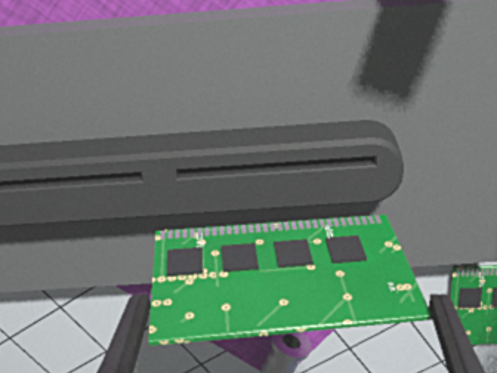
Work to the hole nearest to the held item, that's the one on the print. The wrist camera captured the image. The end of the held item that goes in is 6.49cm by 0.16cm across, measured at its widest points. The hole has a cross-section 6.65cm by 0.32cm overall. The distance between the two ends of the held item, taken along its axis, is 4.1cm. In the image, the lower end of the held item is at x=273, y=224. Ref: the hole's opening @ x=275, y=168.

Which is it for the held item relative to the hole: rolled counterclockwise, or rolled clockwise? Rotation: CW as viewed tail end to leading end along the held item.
clockwise

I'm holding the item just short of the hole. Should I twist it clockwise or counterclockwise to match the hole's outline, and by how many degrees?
Counterclockwise, 4 degrees.

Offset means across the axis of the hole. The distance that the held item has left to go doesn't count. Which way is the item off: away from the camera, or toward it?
toward

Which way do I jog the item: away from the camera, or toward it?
away

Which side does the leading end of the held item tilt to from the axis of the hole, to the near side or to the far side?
near side

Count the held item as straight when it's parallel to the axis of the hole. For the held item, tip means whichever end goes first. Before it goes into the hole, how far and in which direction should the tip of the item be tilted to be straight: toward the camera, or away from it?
3° away from the camera

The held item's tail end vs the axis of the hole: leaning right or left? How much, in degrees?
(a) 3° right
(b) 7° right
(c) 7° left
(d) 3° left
b

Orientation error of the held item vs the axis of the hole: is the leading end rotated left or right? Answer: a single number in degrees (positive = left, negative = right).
7
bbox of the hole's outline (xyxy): [175, 157, 375, 178]
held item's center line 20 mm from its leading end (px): x=282, y=270
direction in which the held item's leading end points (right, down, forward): [-0.13, -0.48, 0.87]
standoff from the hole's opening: 37.5 mm
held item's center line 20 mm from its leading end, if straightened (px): x=272, y=267
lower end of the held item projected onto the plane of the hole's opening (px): x=274, y=163
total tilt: 8°
